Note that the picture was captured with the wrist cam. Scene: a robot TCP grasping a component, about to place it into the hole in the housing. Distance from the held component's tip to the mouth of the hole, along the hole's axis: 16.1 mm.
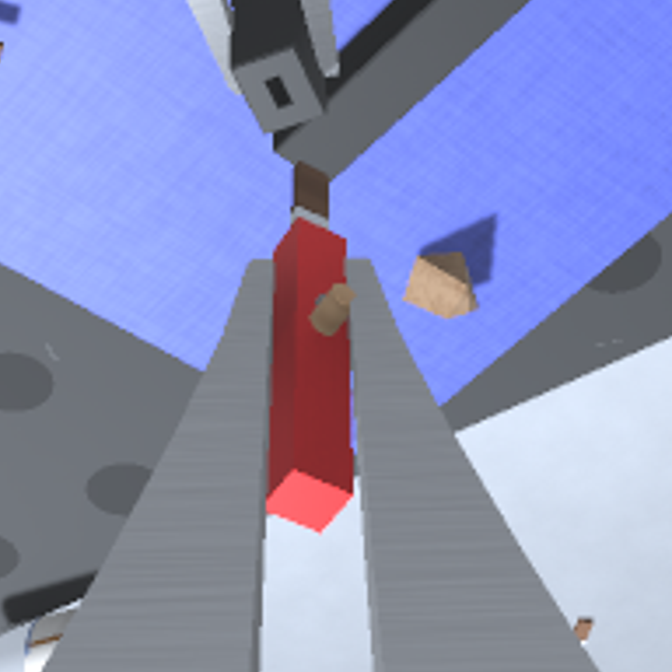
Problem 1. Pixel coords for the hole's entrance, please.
(278, 92)
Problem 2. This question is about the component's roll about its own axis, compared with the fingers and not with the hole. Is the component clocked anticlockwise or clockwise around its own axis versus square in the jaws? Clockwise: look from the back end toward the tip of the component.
Clockwise
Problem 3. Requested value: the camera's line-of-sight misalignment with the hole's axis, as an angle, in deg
35
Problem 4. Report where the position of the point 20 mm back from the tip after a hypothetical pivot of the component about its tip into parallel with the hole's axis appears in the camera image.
(316, 286)
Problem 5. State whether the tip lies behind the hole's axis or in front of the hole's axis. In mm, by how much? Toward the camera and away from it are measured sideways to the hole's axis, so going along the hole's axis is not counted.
1 mm behind
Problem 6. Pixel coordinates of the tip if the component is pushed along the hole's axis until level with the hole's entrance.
(306, 95)
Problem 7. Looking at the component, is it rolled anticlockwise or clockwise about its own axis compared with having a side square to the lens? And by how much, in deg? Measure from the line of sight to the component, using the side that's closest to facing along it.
Unclear from this view: somewhere between 57° clockwise and 25° clockwise. I'd look again from closer, or from another side.
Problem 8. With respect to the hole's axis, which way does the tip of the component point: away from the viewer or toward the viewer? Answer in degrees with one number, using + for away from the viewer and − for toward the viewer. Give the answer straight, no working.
2
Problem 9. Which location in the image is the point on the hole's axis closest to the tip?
(280, 167)
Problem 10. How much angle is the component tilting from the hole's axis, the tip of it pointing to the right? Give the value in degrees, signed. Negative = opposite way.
2
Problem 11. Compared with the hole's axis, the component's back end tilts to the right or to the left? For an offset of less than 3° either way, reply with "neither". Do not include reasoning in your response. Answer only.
neither
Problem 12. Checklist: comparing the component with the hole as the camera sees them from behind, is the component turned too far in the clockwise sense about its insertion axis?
No
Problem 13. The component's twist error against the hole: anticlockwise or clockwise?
The twist error is anticlockwise.
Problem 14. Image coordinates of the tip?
(310, 171)
